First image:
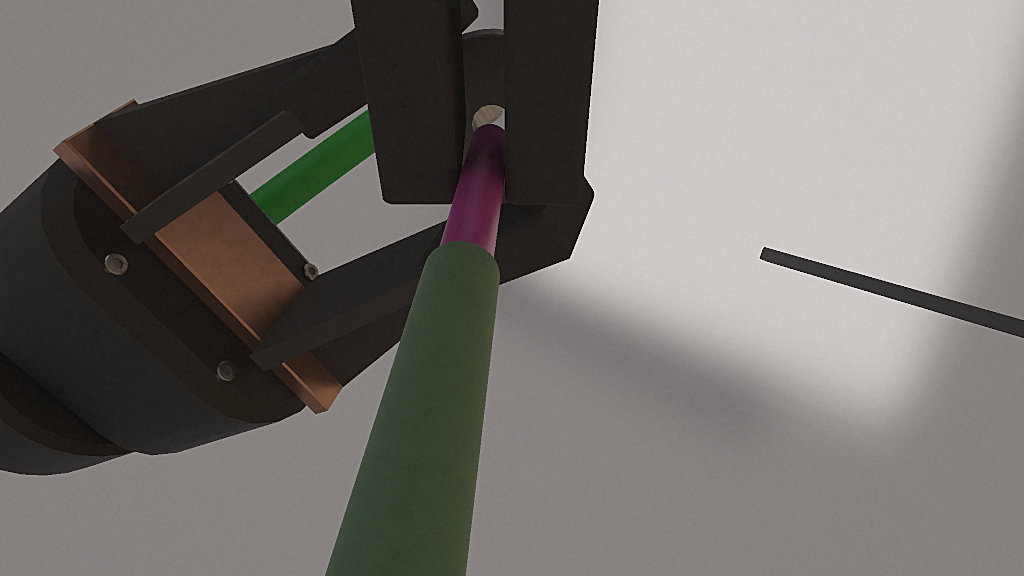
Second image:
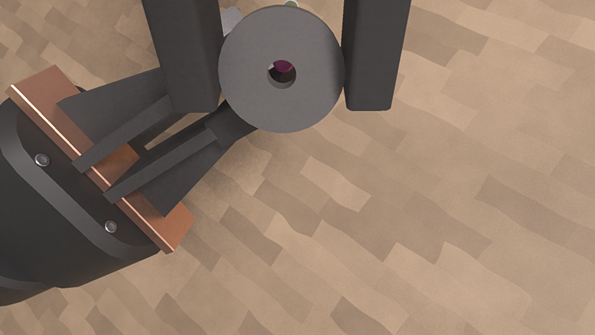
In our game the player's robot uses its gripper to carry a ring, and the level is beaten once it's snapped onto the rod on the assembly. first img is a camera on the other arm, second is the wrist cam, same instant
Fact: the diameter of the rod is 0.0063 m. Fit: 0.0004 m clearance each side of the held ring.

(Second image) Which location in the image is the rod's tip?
(283, 61)

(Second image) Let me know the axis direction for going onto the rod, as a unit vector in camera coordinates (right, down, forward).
[0.00, -0.47, 0.88]

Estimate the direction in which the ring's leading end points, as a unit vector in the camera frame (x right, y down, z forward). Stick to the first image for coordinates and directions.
[-0.04, 0.50, -0.87]

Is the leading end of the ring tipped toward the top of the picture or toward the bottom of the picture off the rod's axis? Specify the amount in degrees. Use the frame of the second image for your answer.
0°

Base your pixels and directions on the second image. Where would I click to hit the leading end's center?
(282, 69)

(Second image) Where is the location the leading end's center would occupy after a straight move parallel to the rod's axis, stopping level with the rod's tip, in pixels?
(283, 59)

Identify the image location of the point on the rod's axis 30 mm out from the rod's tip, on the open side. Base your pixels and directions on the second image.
(279, 94)

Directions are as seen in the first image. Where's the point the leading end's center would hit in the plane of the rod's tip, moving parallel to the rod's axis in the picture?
(488, 143)

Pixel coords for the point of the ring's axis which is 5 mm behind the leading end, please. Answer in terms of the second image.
(281, 74)

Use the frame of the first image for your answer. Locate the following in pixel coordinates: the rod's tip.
(490, 141)

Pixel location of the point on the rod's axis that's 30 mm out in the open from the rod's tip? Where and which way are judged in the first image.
(500, 95)

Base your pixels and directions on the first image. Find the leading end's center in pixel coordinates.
(492, 125)

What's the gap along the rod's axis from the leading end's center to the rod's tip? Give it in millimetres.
10.4 mm

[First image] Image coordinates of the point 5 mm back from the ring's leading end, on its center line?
(494, 117)

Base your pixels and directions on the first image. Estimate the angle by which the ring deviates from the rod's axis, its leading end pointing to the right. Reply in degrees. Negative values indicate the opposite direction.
0
